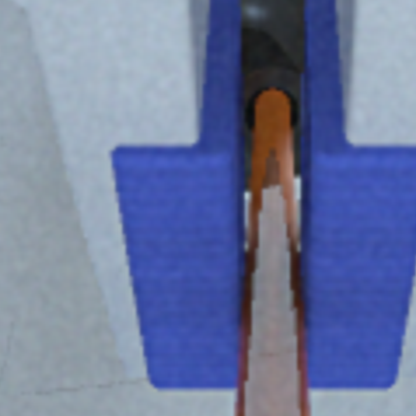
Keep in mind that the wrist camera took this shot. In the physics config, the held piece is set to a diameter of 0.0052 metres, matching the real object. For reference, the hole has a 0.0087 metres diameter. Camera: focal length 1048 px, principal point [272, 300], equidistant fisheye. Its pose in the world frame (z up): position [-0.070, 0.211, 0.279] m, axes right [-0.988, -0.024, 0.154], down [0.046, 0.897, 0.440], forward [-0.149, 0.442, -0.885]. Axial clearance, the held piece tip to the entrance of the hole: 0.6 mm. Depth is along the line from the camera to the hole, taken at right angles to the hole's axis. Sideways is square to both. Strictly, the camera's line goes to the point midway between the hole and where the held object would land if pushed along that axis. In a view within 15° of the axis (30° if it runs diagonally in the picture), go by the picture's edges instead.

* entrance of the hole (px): [271, 114]
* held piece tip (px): [272, 105]
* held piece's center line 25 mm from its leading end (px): [272, 145]
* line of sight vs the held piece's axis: 12°
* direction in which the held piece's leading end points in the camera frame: [0.00, -0.39, 0.92]
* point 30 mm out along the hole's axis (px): [307, 178]
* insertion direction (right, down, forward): [-0.15, -0.44, 0.88]
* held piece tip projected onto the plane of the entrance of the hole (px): [272, 104]
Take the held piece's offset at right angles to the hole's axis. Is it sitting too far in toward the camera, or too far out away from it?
Too far in toward the camera
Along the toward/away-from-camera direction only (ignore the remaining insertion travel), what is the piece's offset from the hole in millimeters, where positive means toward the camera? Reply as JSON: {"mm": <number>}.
{"mm": 1.3}
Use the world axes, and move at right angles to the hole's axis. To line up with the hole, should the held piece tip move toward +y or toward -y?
+y
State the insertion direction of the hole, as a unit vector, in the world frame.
[0.00, 0.00, -1.00]
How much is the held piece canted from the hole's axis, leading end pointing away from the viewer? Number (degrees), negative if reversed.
7
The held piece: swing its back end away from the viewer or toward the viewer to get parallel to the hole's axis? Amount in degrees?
7° away
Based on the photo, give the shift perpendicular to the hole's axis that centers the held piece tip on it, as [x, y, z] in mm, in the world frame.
[0.0, 1.5, 0.0]
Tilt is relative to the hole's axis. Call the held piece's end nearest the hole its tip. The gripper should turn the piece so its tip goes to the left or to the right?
So the tip goes to the left.
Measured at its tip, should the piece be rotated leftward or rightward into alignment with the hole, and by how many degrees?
Leftward, 6°
